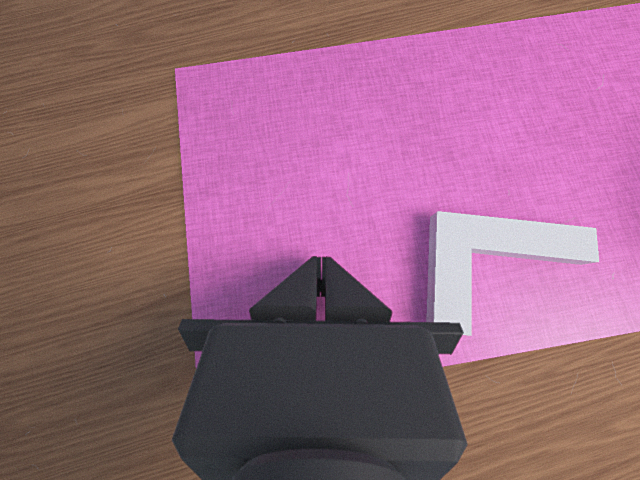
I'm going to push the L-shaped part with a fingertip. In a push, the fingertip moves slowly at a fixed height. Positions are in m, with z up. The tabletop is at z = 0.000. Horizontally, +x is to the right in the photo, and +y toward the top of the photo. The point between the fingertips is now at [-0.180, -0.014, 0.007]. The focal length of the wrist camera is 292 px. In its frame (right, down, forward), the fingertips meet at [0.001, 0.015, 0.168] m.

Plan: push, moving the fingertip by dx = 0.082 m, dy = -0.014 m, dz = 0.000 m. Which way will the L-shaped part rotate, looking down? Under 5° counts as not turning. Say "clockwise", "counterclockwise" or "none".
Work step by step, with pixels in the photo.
The push goes from [321, 266] to [467, 290].
In the photo, it goes mostly right.
The center of mass is at [489, 255].
The push's line passes below the center of mass.
Pushing right, below the center of mass, turns it counterclockwise.
Answer: counterclockwise
